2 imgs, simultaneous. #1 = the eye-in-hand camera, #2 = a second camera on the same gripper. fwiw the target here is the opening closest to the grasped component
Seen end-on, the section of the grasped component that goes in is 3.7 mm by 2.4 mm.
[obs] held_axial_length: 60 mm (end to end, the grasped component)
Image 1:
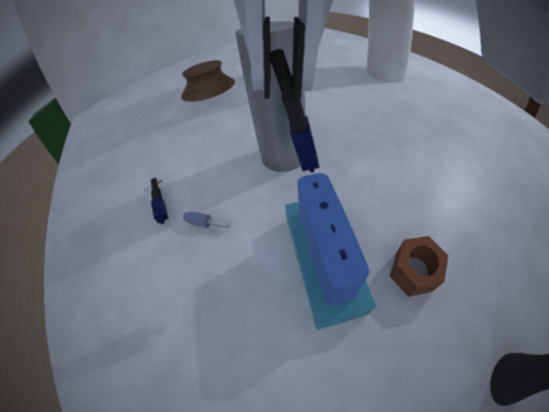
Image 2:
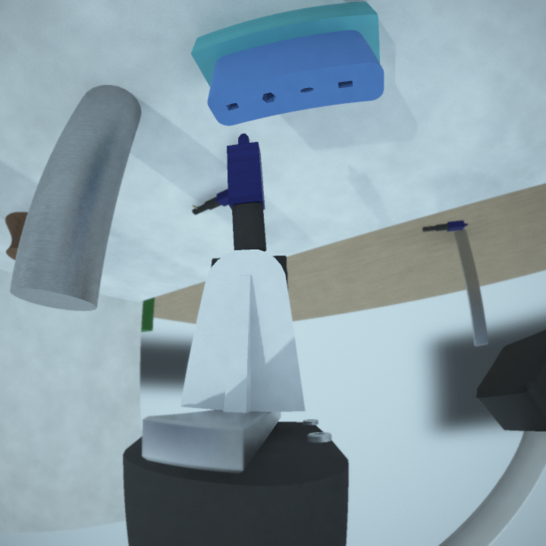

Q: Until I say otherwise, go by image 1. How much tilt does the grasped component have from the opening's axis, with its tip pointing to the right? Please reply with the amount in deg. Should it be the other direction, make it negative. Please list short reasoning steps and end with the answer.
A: Tip at (312, 171)
50 mm back along its center line: (284, 77)
If it were straight, that would be at (309, 71)
The difference has a component of 25.2 px to the left
At about 2.84 px/mm, that's 25.2 / 2.84 = 8.9 mm
Its back end leans asin(8.9 / 50) = 10° that way, so its tip points to the right
Answer: 10
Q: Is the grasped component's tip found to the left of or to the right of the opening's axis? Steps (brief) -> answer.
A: Tip at (312, 171), opening at (315, 185)
Gap along the axis ≈ 14.4 mm
Pushed straight in, it lands at (312, 191)
Its miss has a component of 2.9 px to the left
Scale that way ≈ 1.88 px/mm
Offset = 2.9 / 1.88 = 1.5 mm
Answer: left
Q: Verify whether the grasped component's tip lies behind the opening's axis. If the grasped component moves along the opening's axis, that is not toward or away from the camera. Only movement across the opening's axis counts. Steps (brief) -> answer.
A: Image 1: tip at (312, 171), opening at (315, 185)
Image 2: tip at (243, 134), opening at (232, 106)
Let g be the gap along the axis, d the offset away from image 1's camera, and s the offset to the right in image 1
s ≈ -1.5 mm
In image 1 it looks 6.5 mm out along the axis: 0.68 g + 0.73 d + 0.01 s = 6.5
In image 2 it looks 4.7 mm across the axis (right is positive): -0.99 d - 0.14 s = 4.7
Solving: g = 14.4 mm, d = -4.5 mm
Answer: no
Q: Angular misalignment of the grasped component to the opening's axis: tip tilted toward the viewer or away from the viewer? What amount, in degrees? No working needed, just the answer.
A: away, 3°
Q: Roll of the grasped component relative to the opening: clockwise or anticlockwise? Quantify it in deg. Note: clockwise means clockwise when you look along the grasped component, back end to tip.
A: Can't tell exactly from this view: somewhere between 19° clockwise and 14° anticlockwise. A closer look or another angle would help.
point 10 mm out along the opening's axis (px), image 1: (315, 171)
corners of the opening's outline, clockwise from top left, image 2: (226, 105), (236, 102), (239, 108), (228, 111)
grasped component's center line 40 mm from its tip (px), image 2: (249, 243)
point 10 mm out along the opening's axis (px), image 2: (231, 123)
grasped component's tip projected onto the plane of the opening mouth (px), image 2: (244, 109)
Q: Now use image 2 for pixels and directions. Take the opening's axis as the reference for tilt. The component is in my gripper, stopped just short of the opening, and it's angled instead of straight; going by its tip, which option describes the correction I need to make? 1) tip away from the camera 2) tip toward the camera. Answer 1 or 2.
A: 1
